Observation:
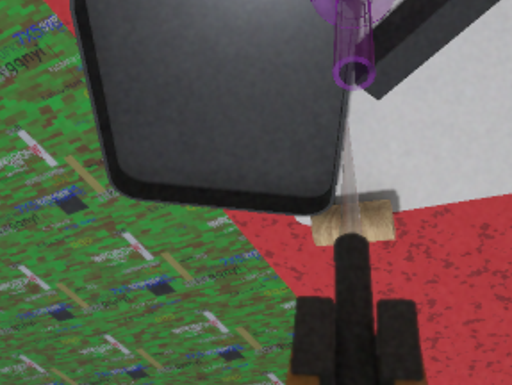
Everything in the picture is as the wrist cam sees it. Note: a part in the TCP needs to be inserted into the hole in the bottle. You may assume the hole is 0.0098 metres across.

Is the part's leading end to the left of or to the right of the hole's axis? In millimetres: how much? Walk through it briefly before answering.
Tip at [346, 121], hole at [354, 73]
Gap along the axis ≈ 13.1 mm
Pushed straight in, it lands at [346, 96]
Its miss has a component of 7.4 px to the left
Scale that way ≈ 3.03 px/mm
Offset = 7.4 / 3.03 = 2.4 mm
Answer: left, 2.4 mm
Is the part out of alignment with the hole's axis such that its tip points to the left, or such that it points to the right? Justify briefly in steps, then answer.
Tip at [346, 121]
50 mm back along its center line: [351, 251]
If it were straight, that would be at [346, 252]
The difference has a component of 5.4 px to the right
At about 4.1 px/mm, that's 5.4 / 4.1 = 1.3 mm
Its tail end leans asin(1.3 / 50) = 1° that way, so its tip points to the left
Answer: left
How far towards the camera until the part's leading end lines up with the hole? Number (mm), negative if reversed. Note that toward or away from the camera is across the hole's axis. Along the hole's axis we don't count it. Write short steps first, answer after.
Tip at [346, 121], hole at [354, 73]
Gap along the axis ≈ 13.1 mm
Pushed straight in, it lands at [346, 96]
Its miss has a component of 23.1 px further from the camera
Scale that way ≈ 2.43 px/mm
Offset = 23.1 / 2.43 = 9.5 mm
Answer: 9.5
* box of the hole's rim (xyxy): [339, 61, 369, 85]
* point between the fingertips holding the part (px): [355, 327]
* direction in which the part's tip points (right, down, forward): [0.06, -0.58, 0.81]
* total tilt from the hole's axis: 2°
